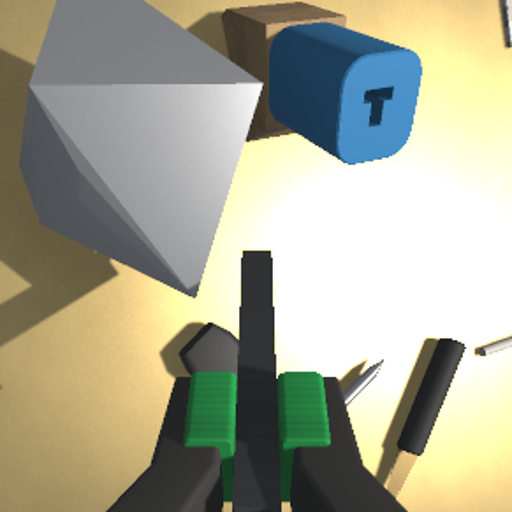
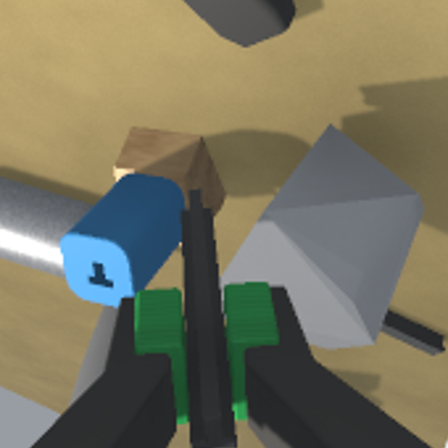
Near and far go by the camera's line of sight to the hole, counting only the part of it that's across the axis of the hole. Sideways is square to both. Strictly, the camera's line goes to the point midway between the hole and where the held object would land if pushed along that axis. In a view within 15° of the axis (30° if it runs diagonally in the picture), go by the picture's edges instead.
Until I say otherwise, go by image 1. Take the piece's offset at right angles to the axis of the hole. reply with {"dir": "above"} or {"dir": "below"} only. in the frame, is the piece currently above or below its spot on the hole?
{"dir": "below"}

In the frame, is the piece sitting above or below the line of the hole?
Below

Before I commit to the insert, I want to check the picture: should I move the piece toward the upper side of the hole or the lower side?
Move it toward the upper side in the picture.

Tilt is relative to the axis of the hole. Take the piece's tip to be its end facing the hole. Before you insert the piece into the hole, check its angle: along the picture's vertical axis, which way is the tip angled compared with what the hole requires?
Up

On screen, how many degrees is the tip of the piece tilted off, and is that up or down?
17°, up

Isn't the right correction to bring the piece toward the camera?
No

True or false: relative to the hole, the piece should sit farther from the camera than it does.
True

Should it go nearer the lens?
No

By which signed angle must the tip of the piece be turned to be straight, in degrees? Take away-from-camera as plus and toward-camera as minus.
-20°

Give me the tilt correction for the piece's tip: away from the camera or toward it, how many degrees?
Toward the camera, 20°

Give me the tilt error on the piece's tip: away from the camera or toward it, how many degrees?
Away from the camera, 20°
